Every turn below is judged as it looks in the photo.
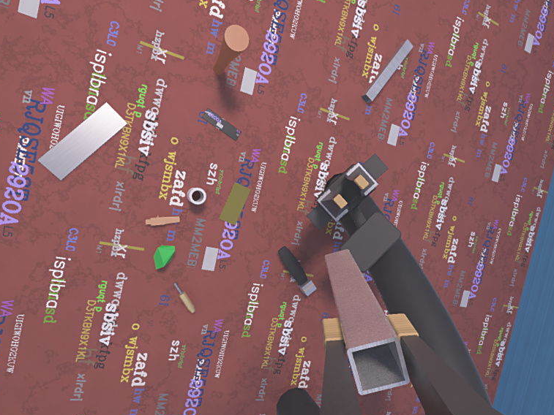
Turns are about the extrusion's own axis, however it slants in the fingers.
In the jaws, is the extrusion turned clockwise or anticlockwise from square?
Anticlockwise
